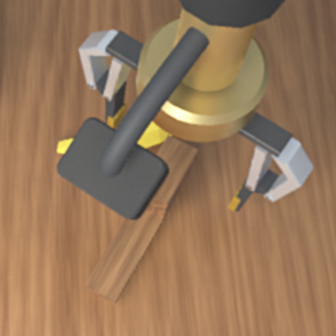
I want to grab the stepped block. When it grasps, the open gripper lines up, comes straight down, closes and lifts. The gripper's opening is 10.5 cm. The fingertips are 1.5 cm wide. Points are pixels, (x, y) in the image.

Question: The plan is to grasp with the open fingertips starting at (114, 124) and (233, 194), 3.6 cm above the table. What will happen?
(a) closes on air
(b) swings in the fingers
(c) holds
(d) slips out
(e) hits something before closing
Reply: c
